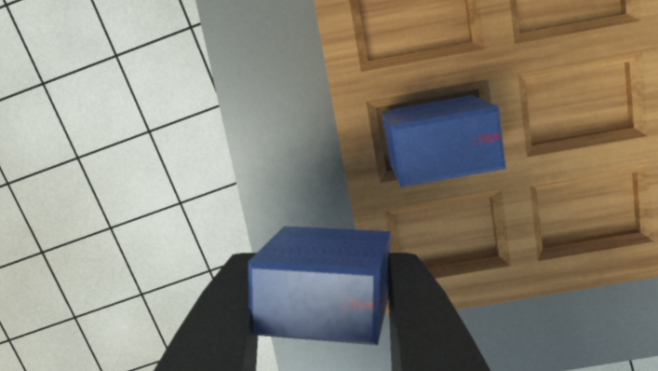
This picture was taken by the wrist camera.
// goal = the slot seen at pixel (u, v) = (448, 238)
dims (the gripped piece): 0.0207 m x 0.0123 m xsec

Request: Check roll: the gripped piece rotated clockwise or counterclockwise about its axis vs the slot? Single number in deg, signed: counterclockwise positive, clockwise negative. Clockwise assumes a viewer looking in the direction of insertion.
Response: -10.4
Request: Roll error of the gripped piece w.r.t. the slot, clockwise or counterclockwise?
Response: Clockwise
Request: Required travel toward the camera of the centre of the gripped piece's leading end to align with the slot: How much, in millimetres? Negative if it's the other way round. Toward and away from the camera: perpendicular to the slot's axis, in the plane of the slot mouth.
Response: -11.3
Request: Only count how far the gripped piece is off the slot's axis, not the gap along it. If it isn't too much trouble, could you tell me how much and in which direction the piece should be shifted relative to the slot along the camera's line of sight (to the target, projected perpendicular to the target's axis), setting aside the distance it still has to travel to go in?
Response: 11.3 mm away from the camera
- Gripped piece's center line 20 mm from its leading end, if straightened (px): [337, 301]
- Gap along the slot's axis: 23.4 mm
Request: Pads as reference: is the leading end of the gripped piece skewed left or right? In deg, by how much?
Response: Right, 9.5°
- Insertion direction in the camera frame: [0.00, -0.23, 0.97]
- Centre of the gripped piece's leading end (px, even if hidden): [337, 258]
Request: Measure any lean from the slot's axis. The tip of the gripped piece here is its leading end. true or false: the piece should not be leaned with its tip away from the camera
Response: true
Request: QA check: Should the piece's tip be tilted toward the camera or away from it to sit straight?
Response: The tip should be tilted 6.0° toward the camera.
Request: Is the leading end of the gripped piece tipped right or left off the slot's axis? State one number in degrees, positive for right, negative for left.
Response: +8.1
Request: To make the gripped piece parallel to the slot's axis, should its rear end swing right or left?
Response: Right
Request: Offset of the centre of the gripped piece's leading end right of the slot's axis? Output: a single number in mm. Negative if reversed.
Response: -23.7
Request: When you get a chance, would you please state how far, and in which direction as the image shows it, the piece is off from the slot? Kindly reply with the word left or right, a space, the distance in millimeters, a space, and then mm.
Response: left 23.7 mm
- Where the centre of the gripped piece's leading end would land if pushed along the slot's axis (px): [336, 222]
